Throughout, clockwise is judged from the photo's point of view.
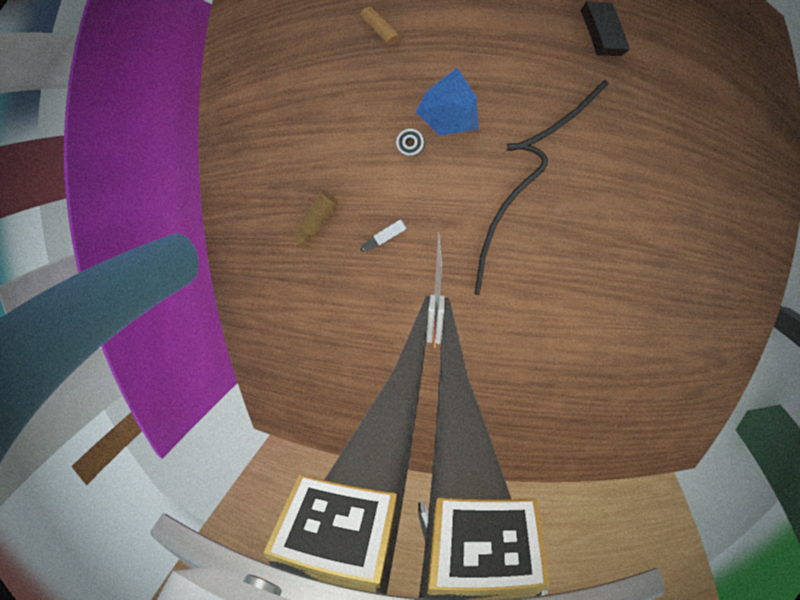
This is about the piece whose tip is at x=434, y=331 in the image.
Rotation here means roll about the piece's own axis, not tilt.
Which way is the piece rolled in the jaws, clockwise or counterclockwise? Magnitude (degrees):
counterclockwise, 6°
